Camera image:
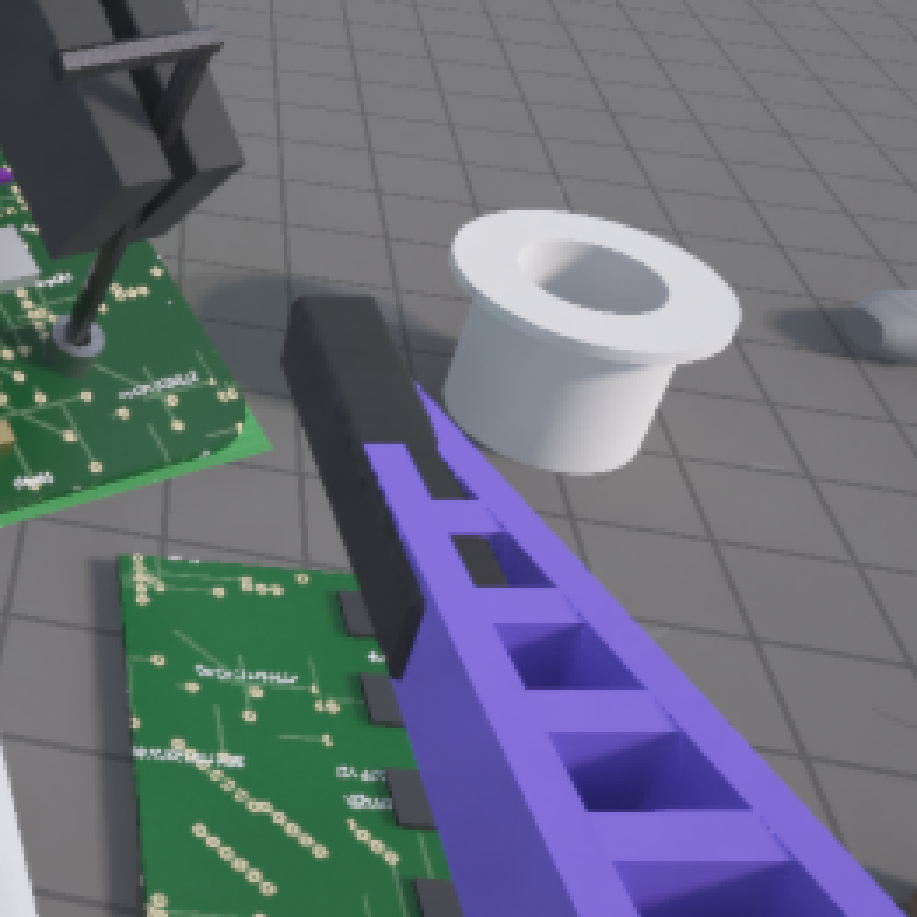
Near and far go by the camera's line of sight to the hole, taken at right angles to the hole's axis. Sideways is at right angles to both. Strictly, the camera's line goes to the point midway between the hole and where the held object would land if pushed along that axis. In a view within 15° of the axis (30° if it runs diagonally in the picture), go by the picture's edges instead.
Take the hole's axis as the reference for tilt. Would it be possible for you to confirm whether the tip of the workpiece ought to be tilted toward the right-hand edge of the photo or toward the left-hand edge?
It ought to be tilted toward the left-hand edge.

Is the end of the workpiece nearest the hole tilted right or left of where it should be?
right

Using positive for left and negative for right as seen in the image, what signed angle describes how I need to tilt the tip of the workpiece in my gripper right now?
2°
